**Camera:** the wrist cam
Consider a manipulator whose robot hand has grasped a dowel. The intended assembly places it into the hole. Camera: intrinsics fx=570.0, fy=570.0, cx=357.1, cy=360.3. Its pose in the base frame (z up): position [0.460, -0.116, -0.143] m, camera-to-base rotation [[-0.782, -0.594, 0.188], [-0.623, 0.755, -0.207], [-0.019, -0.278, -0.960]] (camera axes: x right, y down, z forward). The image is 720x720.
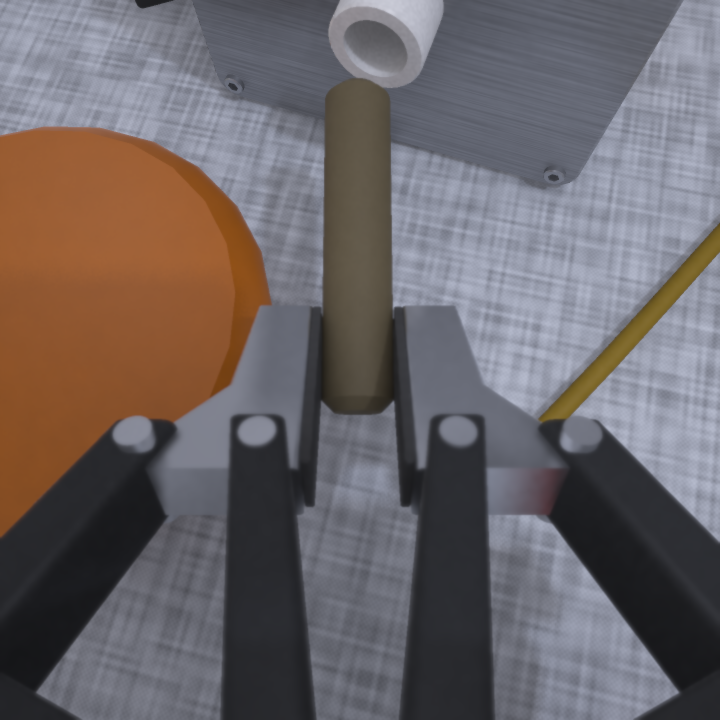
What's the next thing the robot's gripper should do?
Swing the dowel's rear end 20° left, pivoting on its leading end. Then guide it straight in.
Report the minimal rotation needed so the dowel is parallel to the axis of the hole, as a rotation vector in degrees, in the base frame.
[5, 2, -19]
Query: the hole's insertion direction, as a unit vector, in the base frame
[0.33, -0.94, 0.00]
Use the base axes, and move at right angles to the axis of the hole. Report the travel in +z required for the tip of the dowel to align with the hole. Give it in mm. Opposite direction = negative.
0
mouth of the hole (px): x=375, y=50
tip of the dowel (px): x=357, y=92
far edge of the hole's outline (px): x=365, y=72
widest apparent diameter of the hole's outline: 69 px
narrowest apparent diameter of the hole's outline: 50 px
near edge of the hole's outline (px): x=385, y=25
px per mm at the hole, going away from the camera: 4.1
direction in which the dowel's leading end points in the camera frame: [0.00, -0.98, 0.20]
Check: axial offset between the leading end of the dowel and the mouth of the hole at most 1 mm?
no
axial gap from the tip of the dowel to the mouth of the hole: 10 mm
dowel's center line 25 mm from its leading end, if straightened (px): x=308, y=209
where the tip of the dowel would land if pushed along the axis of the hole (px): x=375, y=49
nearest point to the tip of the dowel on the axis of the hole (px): x=357, y=92
